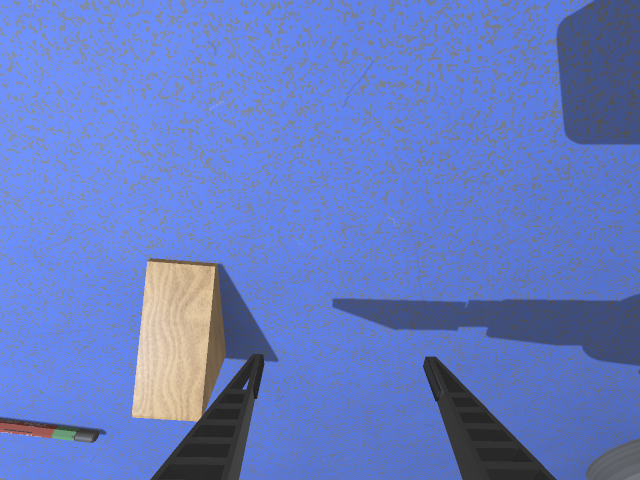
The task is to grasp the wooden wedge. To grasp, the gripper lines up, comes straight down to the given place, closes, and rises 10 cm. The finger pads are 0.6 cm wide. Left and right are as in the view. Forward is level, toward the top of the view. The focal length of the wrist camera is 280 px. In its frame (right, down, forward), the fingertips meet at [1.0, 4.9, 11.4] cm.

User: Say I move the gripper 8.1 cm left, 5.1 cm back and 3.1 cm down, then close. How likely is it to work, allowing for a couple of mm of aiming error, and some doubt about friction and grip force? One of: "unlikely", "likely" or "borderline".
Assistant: unlikely
